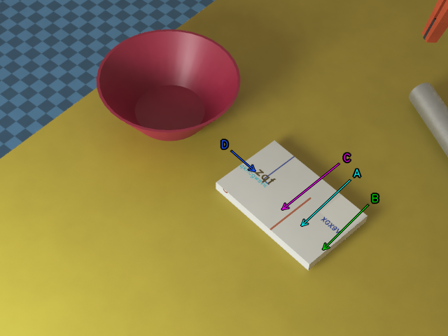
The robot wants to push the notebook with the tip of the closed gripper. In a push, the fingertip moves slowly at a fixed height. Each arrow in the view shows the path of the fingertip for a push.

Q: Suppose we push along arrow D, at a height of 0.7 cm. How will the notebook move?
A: It slides along with almost no turn.
